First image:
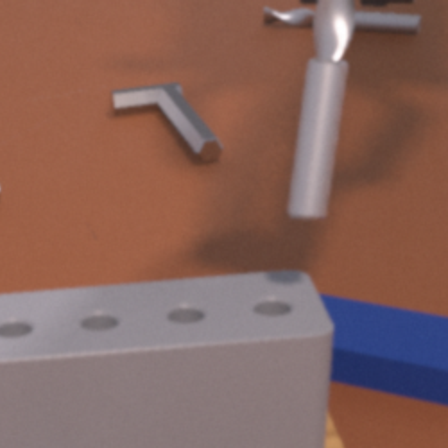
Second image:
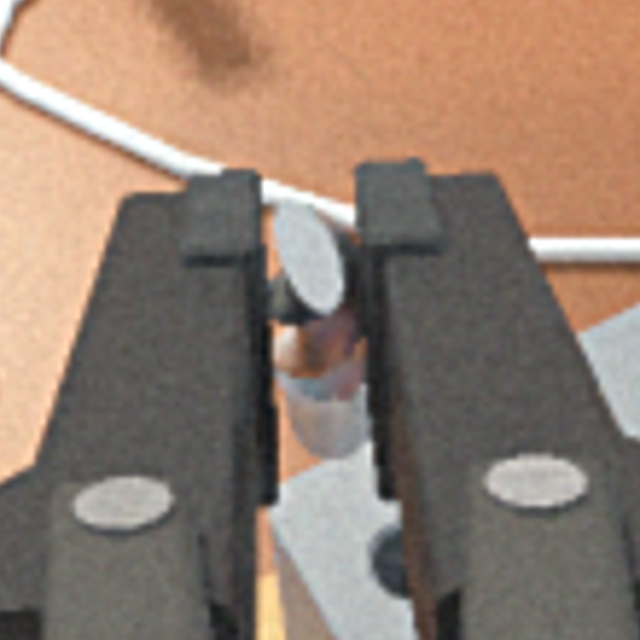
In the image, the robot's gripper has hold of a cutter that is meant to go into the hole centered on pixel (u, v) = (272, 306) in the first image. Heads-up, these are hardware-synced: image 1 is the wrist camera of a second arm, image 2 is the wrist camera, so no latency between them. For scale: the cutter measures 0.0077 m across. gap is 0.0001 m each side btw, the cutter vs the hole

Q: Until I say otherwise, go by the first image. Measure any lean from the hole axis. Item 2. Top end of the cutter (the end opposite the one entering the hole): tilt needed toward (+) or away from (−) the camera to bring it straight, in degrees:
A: 19.0°
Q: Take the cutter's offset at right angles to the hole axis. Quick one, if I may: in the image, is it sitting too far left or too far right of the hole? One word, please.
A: right
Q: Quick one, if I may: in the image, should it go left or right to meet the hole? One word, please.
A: left
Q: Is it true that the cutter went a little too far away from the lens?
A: No
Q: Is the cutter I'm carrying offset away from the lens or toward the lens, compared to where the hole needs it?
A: It's offset toward the lens.
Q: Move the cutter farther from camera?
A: Yes
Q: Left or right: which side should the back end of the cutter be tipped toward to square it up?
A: Left
